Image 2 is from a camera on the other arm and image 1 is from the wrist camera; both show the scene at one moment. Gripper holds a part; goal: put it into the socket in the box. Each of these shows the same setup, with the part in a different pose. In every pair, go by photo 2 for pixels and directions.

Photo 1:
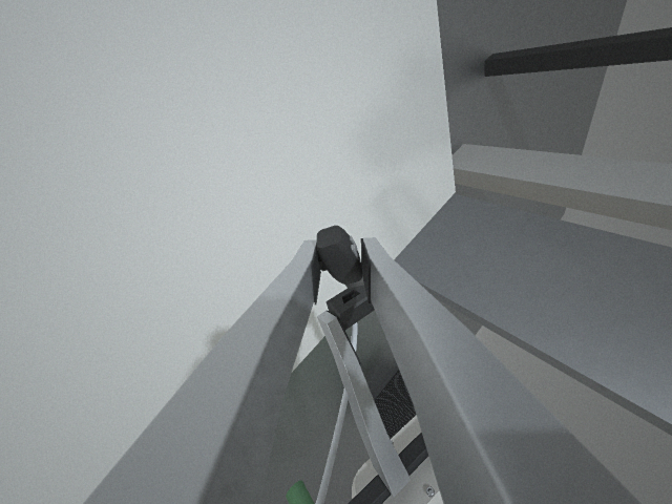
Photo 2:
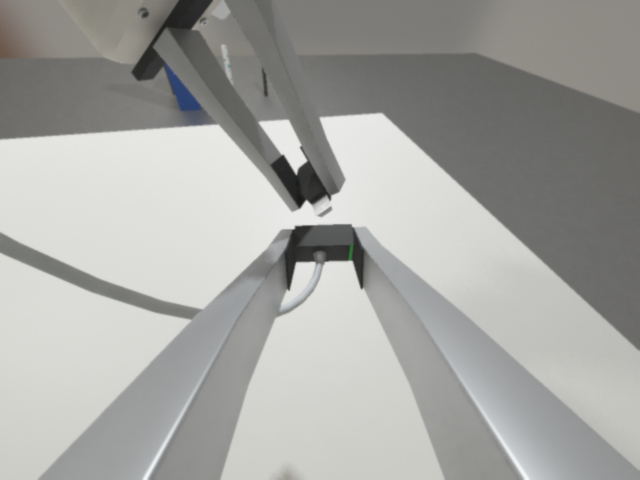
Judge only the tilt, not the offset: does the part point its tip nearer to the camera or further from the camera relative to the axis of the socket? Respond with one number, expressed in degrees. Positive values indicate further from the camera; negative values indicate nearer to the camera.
1
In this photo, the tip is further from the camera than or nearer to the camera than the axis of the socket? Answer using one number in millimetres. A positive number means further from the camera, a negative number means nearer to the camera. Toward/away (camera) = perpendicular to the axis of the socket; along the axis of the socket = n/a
-4

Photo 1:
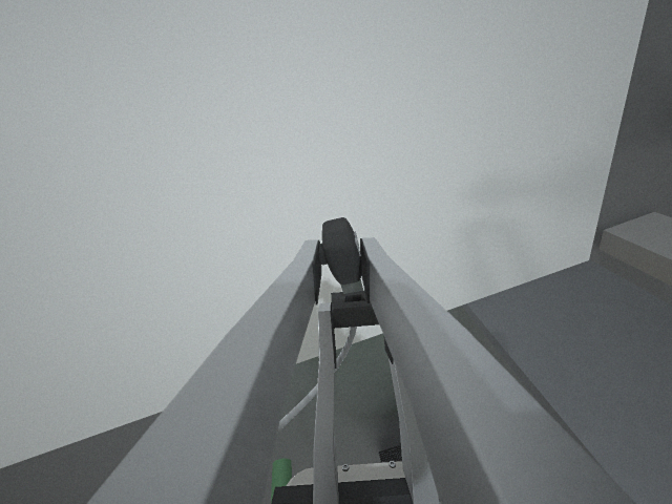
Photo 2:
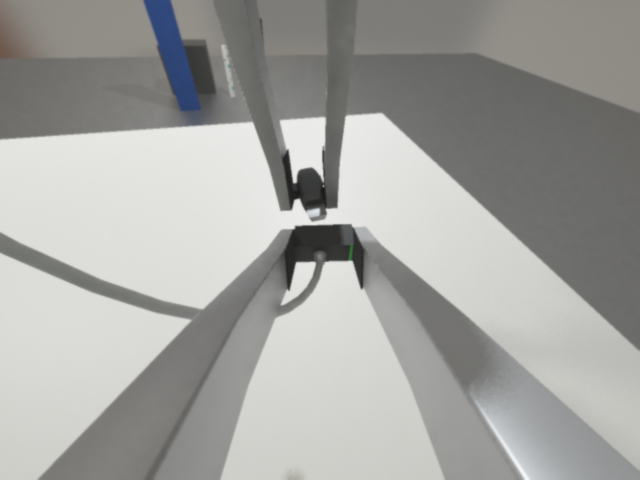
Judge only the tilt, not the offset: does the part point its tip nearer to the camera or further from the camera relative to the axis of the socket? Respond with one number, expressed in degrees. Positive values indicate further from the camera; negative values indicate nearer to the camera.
0
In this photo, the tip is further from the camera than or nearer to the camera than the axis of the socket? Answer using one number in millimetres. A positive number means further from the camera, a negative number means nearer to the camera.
-2

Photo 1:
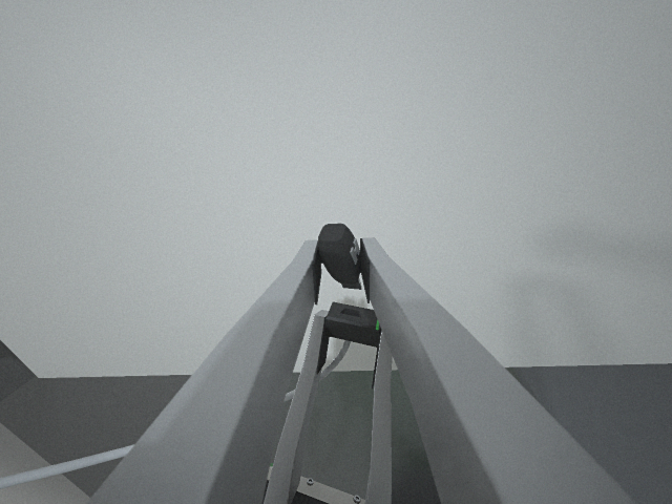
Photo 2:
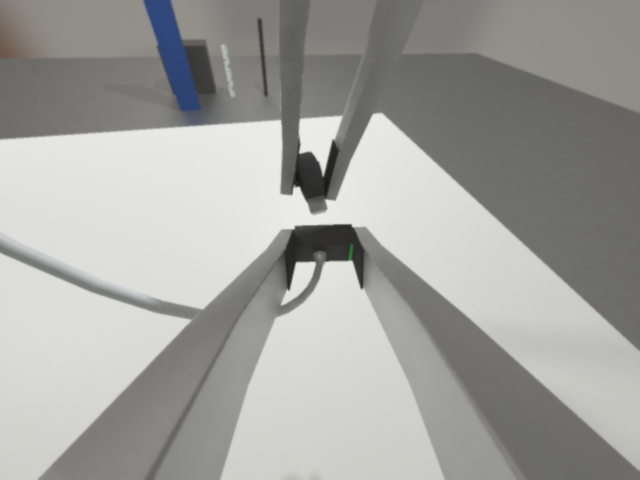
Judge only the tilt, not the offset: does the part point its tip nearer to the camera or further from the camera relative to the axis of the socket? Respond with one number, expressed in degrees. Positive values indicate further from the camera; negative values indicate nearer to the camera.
19
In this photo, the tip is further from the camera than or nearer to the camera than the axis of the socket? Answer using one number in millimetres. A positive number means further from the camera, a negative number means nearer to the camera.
2

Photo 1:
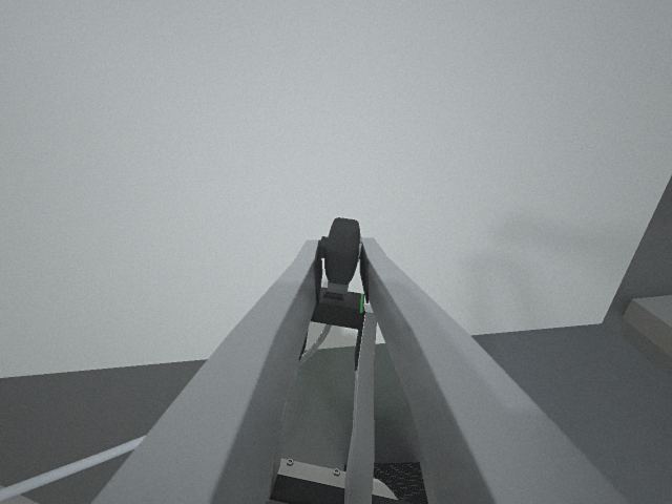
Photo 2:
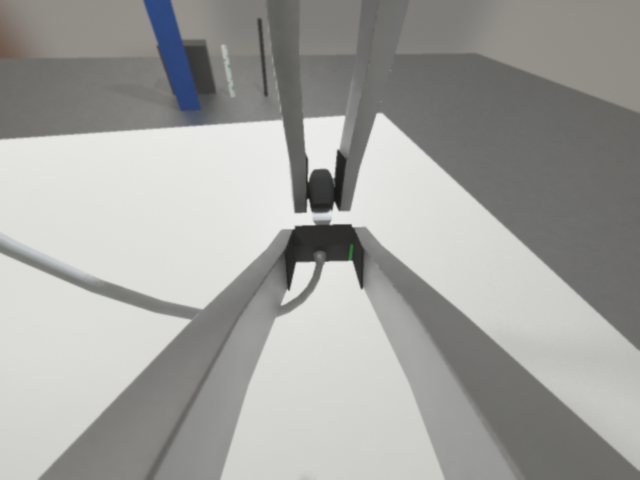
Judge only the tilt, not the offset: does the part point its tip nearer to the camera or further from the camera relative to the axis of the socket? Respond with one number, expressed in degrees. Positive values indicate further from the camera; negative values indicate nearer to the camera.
2
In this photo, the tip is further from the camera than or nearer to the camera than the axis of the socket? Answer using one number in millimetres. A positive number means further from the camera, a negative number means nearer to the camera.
-1

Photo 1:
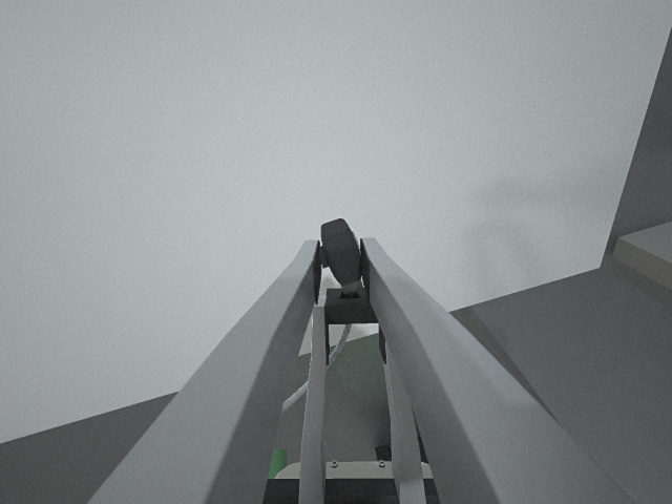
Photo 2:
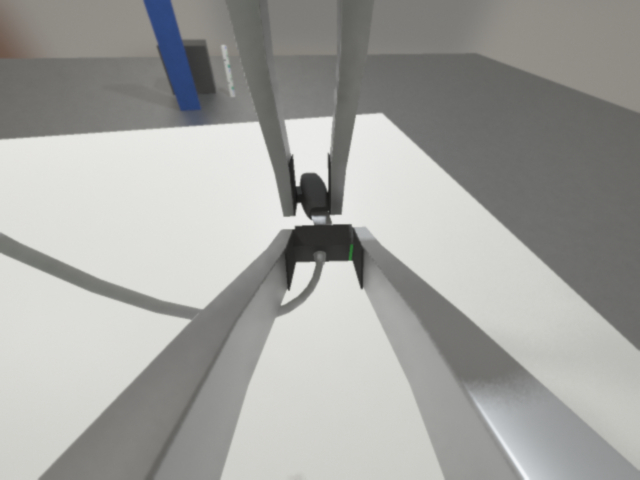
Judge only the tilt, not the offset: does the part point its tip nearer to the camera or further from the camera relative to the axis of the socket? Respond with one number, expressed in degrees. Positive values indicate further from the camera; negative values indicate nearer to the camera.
2
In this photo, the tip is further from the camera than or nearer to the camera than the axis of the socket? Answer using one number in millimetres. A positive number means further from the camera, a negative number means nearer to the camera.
0

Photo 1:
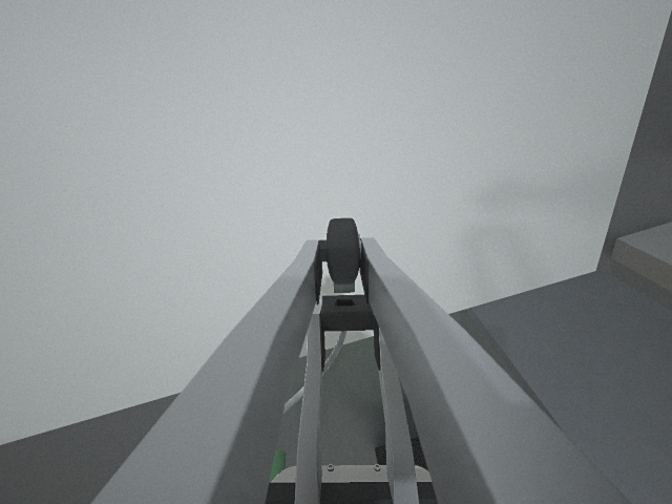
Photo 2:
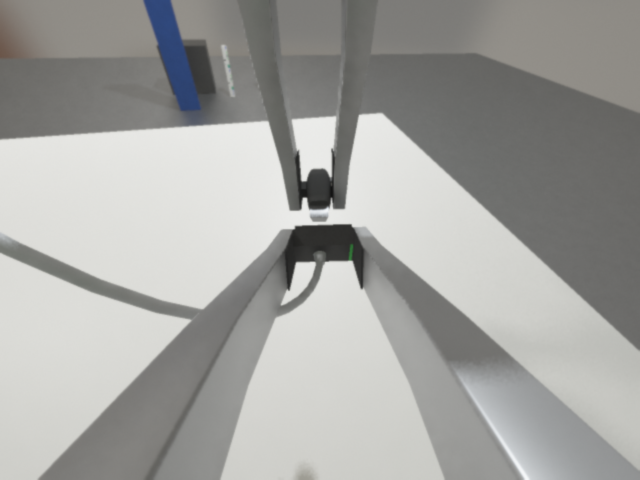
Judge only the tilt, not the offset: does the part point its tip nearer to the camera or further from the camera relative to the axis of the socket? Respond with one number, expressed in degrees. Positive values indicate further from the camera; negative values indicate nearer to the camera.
0
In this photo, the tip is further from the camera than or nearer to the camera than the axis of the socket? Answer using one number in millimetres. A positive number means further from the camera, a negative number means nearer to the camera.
0
